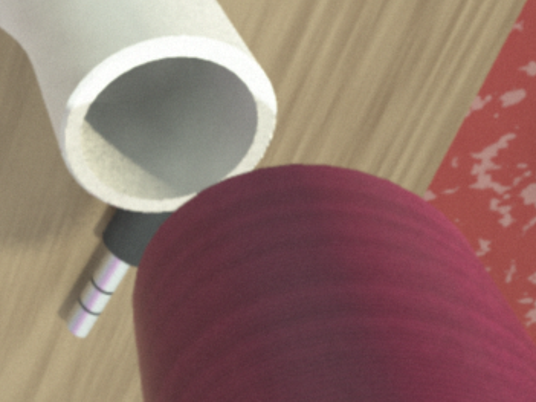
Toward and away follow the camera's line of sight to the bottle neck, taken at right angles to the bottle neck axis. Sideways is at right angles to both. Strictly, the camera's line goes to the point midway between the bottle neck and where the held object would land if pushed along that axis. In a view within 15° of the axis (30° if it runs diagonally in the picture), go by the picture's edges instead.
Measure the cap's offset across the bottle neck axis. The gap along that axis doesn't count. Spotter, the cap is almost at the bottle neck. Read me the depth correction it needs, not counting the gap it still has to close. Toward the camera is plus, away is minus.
+3.1 mm
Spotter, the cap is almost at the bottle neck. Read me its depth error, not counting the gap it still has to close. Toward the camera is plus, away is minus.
-3.1 mm
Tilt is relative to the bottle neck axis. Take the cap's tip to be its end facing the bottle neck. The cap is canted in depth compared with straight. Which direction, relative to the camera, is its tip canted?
Away from the camera
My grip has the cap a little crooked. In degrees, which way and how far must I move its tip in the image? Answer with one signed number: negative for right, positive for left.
6°
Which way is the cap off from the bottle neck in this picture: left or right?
right
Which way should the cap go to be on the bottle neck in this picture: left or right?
left
